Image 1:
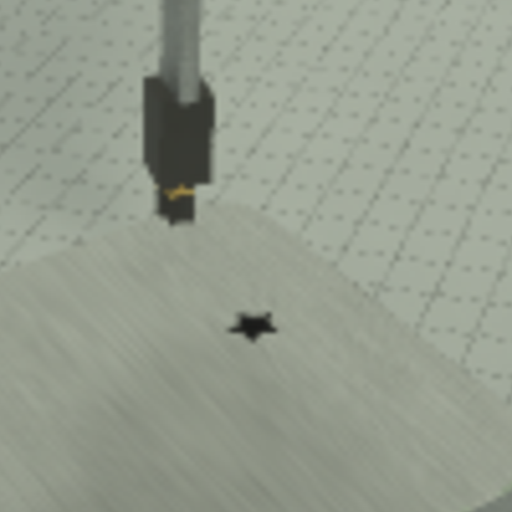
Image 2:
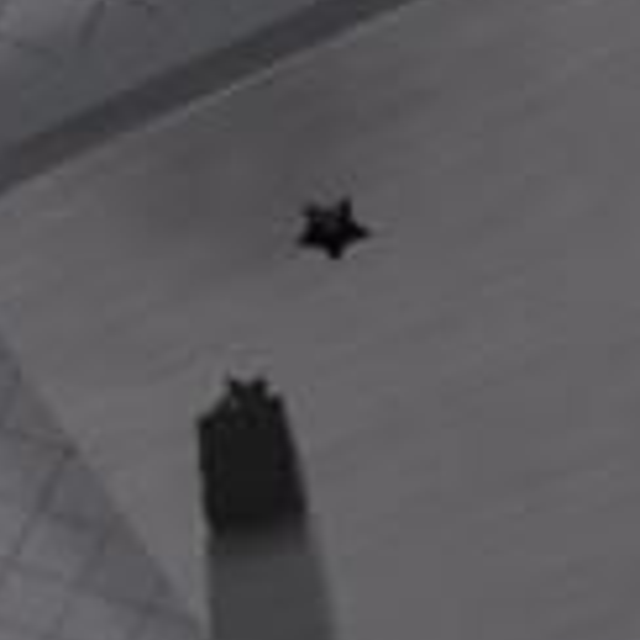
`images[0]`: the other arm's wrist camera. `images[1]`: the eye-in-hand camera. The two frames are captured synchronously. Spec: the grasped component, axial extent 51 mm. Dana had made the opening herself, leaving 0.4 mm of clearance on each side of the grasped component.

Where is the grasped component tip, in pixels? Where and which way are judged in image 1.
(176, 215)
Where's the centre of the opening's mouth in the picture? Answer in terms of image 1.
(253, 325)
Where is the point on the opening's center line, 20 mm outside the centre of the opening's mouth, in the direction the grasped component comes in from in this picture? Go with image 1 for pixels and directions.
(244, 201)
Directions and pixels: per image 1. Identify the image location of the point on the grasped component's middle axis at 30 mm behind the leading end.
(180, 21)
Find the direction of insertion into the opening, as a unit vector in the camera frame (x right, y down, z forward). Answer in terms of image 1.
[0.00, 0.87, 0.49]
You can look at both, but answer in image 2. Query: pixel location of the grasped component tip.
(244, 398)
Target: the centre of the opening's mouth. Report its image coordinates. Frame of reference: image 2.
(331, 229)
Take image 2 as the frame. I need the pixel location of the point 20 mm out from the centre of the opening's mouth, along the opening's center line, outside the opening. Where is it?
(346, 354)
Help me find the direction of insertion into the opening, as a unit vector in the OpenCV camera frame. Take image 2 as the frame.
[-0.04, -0.49, 0.87]
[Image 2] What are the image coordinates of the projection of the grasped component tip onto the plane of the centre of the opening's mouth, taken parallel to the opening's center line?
(241, 312)
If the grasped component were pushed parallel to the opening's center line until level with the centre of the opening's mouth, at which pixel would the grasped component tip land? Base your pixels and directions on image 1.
(184, 298)
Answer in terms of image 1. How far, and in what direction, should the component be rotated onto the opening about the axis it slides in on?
11.9 degrees counterclockwise
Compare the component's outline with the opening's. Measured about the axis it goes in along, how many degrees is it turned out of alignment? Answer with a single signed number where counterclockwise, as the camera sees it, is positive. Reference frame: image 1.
-11.9 degrees
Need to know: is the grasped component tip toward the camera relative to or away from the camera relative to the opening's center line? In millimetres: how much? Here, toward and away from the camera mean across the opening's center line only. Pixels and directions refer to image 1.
away, 8.2 mm
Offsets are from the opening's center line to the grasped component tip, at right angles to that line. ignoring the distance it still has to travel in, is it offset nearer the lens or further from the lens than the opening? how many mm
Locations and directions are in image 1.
further from the lens, 8.2 mm
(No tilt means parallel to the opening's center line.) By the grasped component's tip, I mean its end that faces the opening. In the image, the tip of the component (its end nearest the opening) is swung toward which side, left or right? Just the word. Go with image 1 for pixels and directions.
left
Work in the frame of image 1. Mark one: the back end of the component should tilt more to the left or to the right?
left
